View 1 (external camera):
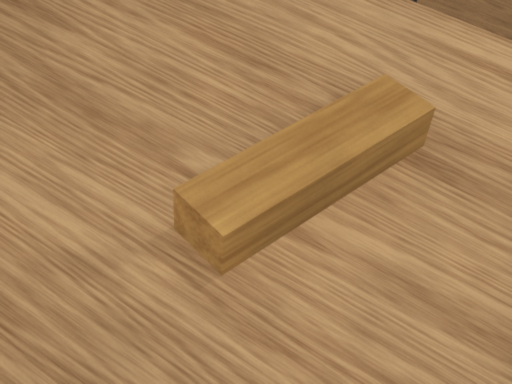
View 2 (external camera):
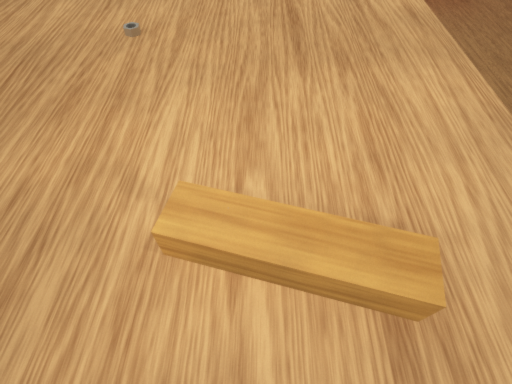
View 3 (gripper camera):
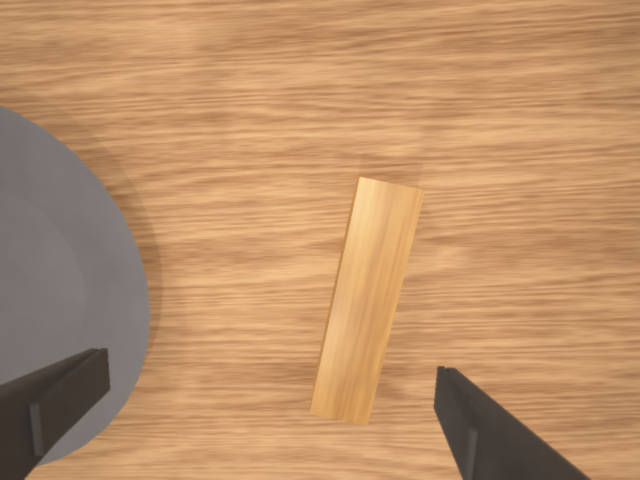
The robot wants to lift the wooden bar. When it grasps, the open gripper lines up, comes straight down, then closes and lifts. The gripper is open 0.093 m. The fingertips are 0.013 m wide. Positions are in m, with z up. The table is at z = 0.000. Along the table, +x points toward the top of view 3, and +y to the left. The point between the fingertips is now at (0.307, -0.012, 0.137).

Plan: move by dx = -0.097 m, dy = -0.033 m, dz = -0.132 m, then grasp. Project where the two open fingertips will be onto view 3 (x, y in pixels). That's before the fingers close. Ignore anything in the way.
(285, 404) and (427, 413)

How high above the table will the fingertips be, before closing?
0.005 m

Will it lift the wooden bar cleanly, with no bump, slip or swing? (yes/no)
no
